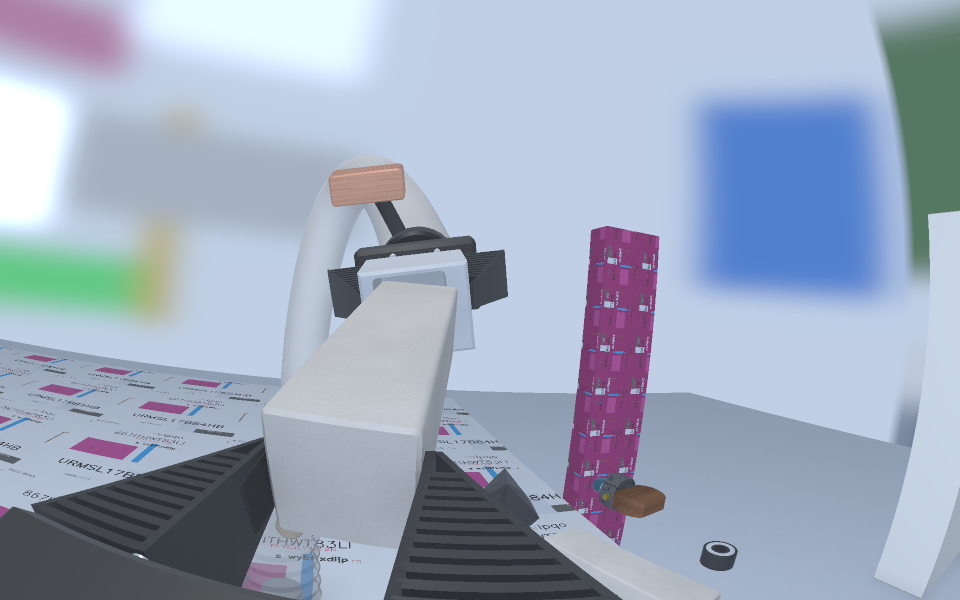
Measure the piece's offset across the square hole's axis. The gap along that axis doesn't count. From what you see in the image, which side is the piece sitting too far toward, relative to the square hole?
The right
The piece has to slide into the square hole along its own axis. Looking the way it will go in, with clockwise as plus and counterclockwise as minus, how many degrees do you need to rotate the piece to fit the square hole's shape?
-10°
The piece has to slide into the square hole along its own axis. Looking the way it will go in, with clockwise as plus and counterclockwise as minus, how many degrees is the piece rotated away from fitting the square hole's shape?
+10°
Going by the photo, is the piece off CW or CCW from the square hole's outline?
It's off 10° CW.
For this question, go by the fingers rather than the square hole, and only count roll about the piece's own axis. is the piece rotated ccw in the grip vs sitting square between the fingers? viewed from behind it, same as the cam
no
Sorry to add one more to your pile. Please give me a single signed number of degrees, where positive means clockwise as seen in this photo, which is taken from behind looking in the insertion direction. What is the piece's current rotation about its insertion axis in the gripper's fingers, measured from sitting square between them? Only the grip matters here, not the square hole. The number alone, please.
4
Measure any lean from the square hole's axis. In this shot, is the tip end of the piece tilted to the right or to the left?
It's tilted to the right.
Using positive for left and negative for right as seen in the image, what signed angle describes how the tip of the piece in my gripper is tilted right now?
-8°
